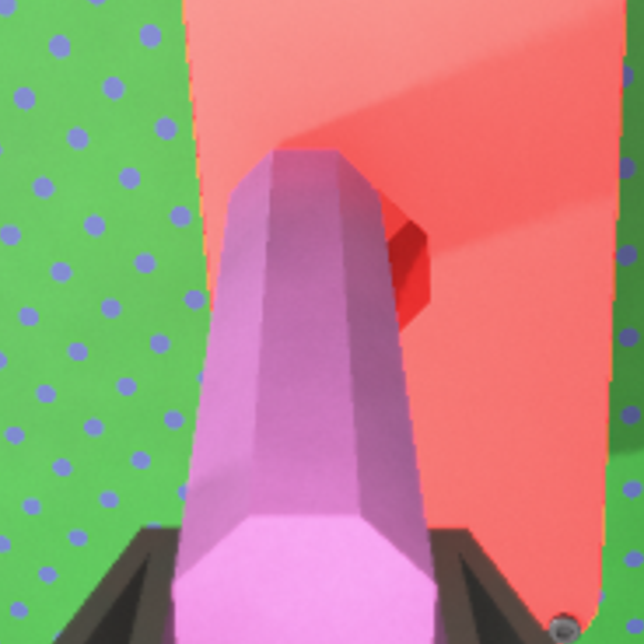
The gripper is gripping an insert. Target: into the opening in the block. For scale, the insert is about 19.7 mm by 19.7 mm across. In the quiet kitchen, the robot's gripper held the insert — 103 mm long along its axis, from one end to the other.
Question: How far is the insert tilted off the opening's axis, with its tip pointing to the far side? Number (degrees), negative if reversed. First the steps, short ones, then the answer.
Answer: Tip at (304, 222)
50 mm back along its center line: (304, 365)
If it were straight, that would be at (280, 370)
The difference has a component of 7.0 px to the near side
At about 8.79 px/mm, that's 7.0 / 8.79 = 0.8 mm
Its tail end leans asin(0.8 / 50) = 1° that way, so its tip points to the far side
=> 1

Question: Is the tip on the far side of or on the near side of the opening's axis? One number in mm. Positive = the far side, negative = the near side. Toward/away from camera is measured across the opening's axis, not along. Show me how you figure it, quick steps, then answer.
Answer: Tip at (304, 222), opening at (346, 272)
Gap along the axis ≈ 1.7 mm
Pushed straight in, it lands at (305, 218)
Its miss has a component of 48.3 px to the near side
Scale that way ≈ 7.18 px/mm
Offset = 48.3 / 7.18 = 6.7 mm
=> -6.7

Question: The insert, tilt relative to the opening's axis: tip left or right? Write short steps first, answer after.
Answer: Tip at (304, 222)
50 mm back along its center line: (304, 365)
If it were straight, that would be at (280, 370)
The difference has a component of 23.0 px right
At about 9.46 px/mm, that's 23.0 / 9.46 = 2.4 mm
Its tail end leans asin(2.4 / 50) = 3° that way, so its tip points left
=> left

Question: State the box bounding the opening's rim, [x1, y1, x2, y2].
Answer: [261, 189, 430, 351]

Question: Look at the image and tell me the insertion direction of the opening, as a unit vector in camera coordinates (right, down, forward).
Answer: [0.05, -0.51, 0.86]
